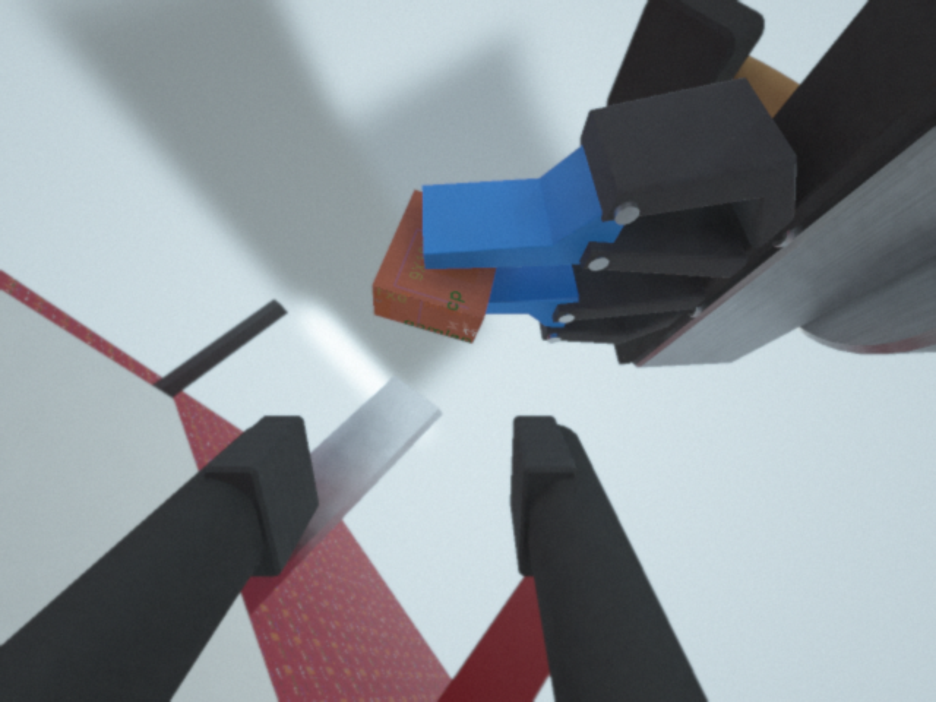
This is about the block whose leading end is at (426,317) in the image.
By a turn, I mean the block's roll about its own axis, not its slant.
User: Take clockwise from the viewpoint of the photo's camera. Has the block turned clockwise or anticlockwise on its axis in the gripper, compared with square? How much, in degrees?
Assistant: 9° clockwise
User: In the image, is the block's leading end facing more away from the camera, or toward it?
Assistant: Toward
